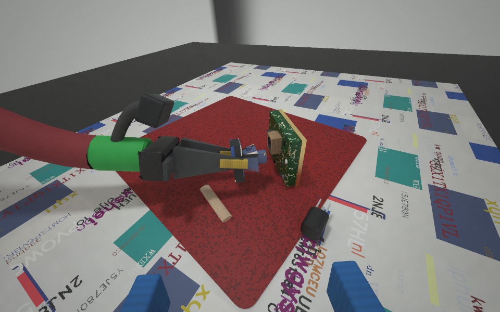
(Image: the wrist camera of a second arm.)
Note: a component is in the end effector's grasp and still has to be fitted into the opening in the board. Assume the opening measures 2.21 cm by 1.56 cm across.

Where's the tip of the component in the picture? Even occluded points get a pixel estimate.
[265, 156]
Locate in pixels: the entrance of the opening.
[269, 143]
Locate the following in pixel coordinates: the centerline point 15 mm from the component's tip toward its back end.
[255, 157]
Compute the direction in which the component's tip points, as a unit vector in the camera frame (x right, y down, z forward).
[0.99, -0.14, 0.09]
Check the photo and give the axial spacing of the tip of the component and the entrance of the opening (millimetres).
9.5
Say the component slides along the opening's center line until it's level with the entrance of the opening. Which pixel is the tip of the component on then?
[272, 155]
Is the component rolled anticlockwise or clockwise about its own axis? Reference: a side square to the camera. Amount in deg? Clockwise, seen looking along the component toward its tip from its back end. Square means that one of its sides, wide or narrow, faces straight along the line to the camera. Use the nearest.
Hard to tell from this view: probably between 42 degrees clockwise and 9 degrees clockwise. A closer look or another angle would help.
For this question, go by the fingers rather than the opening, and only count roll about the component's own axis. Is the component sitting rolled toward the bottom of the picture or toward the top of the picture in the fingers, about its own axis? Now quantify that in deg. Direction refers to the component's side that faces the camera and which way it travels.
Unclear from this view: probably between 19 degrees up and 14 degrees down. A closer look or another angle would help.
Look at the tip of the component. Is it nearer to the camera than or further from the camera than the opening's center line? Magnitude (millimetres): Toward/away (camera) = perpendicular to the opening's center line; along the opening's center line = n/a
Can't tell exactly from this view: probably between 21.0 mm nearer and 4.0 mm further. A closer look or another angle would help.
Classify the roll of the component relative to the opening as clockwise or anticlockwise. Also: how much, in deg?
Can't tell exactly from this view: somewhere between 2 degrees anticlockwise and 35 degrees anticlockwise. A closer look or another angle would help.
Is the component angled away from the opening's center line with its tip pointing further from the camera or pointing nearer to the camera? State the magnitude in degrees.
2 degrees nearer
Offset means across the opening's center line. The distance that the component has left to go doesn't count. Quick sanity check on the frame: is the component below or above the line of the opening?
Below
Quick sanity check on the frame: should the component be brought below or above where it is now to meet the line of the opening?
Above
